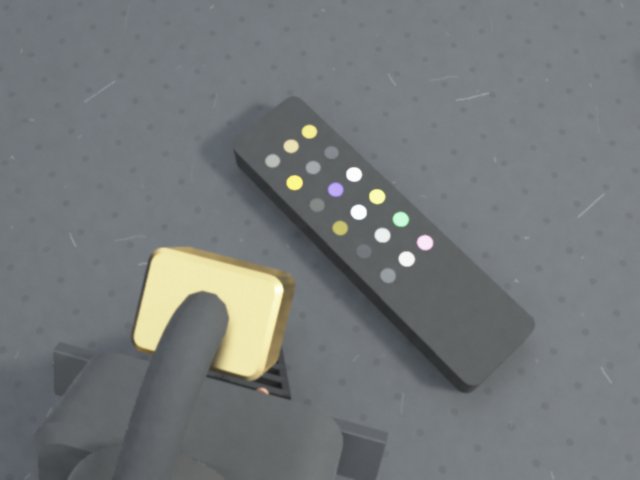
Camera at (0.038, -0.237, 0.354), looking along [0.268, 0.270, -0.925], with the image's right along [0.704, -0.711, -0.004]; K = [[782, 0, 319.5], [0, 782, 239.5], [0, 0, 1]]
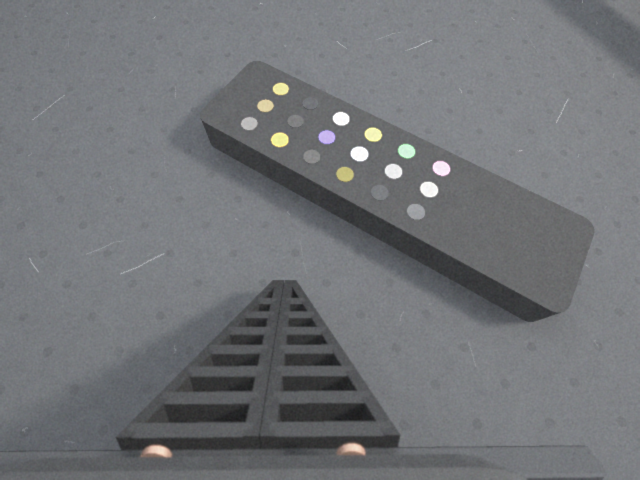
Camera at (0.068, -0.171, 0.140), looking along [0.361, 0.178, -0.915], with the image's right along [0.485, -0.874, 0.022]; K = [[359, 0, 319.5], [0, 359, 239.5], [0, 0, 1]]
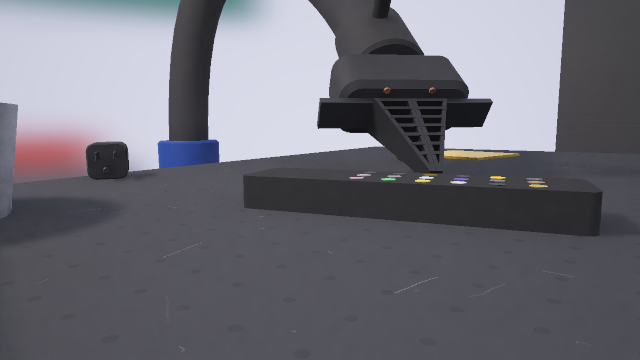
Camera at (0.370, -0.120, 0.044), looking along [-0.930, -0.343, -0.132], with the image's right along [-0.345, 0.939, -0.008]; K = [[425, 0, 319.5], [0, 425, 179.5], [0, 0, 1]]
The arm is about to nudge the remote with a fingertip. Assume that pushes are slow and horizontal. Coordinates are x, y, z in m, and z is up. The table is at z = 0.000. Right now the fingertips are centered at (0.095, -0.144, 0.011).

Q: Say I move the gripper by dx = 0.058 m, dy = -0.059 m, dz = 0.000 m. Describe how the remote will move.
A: It slides, and turns counterclockwise by about 15° (seen from above).

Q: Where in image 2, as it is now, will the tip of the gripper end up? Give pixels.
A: (487, 238)
